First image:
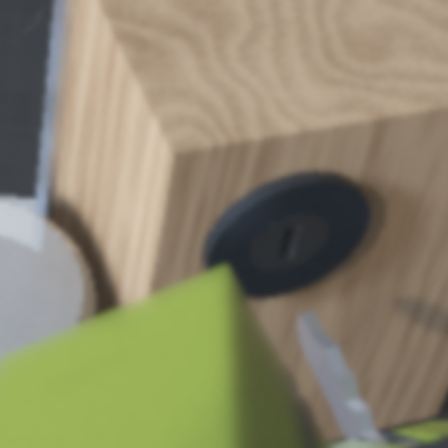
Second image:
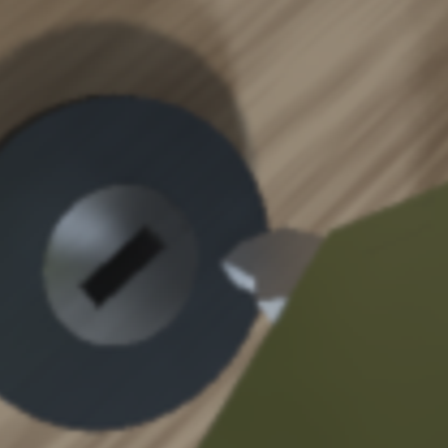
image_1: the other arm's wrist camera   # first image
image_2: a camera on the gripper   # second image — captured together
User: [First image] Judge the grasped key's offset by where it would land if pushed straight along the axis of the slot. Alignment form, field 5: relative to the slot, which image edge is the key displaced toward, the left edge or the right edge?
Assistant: Left edge
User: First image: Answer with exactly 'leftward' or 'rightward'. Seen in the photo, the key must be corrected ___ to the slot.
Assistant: rightward
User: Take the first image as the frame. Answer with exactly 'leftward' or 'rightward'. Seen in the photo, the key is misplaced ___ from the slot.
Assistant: leftward
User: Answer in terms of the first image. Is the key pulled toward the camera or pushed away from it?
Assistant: pushed
